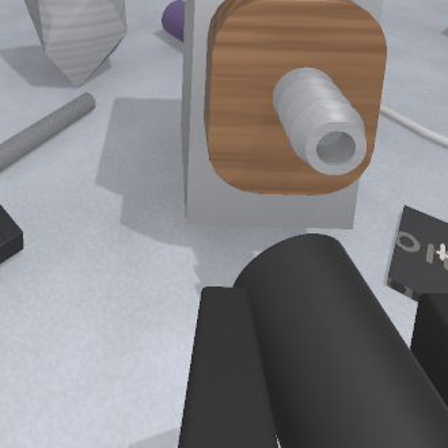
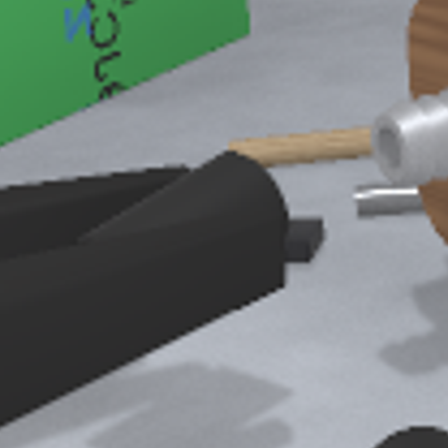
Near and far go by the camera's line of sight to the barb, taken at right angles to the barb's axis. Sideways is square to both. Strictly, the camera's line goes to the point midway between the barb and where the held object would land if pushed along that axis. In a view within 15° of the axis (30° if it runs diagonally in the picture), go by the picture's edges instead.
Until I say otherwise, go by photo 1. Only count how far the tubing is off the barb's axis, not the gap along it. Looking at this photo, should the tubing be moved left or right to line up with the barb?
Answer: It should be moved right.
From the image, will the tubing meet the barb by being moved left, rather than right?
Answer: No
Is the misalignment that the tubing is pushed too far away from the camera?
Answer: Yes
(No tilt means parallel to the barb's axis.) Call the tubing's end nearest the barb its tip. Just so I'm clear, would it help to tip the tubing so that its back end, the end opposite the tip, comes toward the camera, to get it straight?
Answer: Yes
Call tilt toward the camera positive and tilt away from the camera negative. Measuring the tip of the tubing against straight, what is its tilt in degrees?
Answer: +16°
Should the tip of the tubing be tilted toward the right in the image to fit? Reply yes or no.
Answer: yes
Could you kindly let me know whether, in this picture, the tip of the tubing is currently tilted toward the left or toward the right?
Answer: The tip is tilted toward the left.
